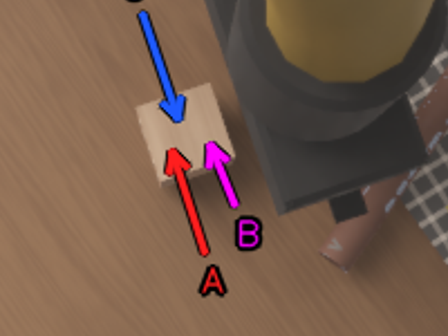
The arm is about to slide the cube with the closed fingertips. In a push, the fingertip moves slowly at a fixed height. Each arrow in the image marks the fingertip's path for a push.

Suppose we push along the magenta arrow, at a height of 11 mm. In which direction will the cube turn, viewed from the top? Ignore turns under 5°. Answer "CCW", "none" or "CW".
CCW

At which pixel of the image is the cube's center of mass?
(184, 136)

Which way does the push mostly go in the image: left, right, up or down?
up

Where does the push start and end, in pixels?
From (234, 204) to (210, 145)
